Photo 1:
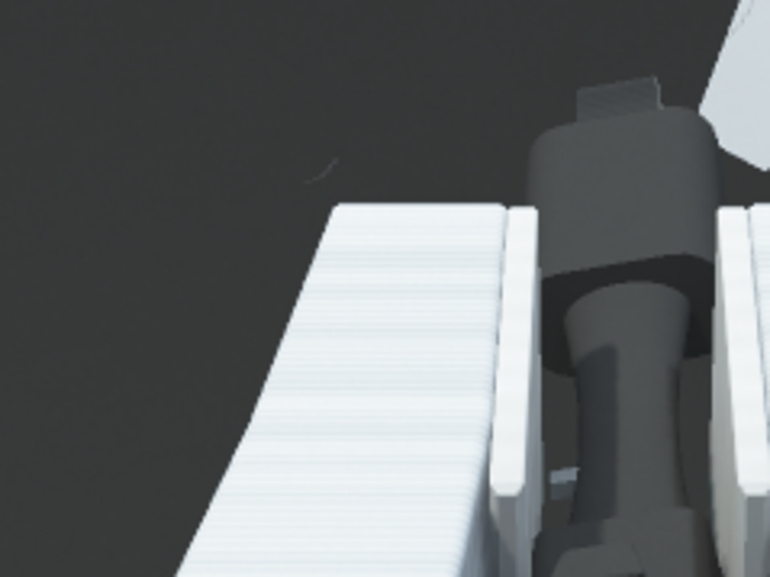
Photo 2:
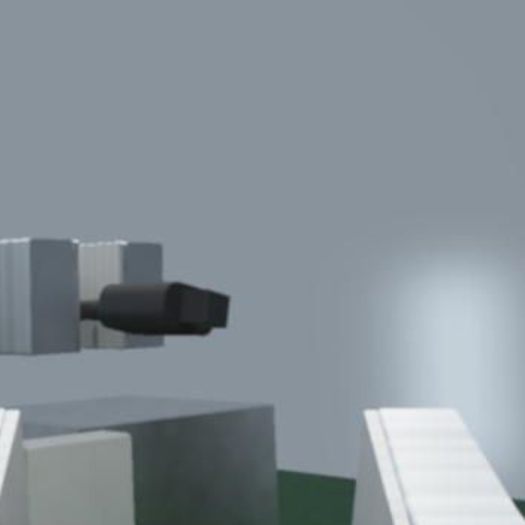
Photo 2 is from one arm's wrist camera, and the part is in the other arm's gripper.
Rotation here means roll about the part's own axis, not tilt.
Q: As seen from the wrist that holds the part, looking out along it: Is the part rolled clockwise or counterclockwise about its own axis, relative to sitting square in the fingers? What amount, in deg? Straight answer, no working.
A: counterclockwise, 12°
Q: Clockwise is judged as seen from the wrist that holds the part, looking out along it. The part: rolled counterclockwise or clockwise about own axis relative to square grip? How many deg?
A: counterclockwise, 12°
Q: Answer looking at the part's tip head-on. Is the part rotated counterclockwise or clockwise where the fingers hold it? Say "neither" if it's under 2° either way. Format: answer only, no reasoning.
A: clockwise
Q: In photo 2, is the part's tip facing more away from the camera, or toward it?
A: toward
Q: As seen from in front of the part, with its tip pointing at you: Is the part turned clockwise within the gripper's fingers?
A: yes
